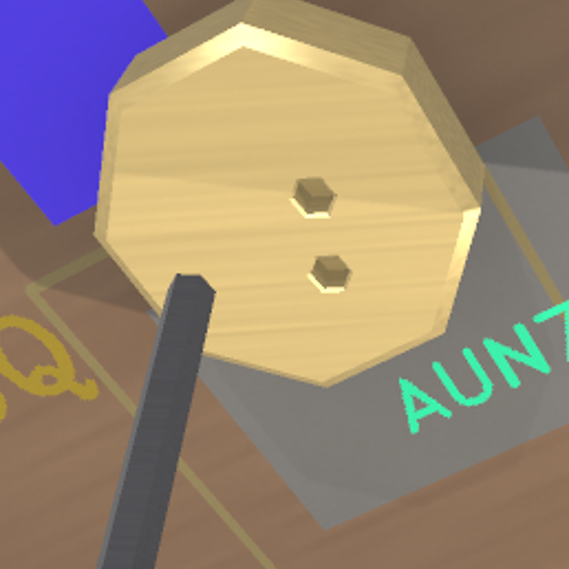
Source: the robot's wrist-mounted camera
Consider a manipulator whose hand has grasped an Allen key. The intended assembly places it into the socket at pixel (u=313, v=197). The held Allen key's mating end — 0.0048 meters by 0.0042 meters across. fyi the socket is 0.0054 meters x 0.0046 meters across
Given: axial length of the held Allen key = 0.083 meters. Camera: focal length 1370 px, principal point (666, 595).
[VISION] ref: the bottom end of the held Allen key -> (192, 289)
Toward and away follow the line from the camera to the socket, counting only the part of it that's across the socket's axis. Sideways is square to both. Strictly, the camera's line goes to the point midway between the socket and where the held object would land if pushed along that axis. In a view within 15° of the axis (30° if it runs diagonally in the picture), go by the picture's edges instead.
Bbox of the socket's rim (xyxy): [293, 180, 332, 215]
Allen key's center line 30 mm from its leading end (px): (141, 502)
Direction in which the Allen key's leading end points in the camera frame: [-0.06, -0.78, 0.63]
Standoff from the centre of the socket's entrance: 42.7 mm
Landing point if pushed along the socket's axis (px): (258, 130)
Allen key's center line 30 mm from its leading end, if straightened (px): (123, 452)
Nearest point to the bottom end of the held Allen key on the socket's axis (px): (261, 365)

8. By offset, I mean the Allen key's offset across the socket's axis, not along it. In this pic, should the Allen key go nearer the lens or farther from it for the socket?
Farther

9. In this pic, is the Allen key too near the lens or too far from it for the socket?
Too near

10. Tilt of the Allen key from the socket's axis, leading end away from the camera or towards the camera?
Towards

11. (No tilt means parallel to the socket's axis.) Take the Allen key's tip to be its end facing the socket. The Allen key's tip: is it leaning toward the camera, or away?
toward

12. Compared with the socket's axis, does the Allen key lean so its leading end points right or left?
Left

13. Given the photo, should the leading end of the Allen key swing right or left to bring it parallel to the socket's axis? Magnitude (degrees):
Right, 5°
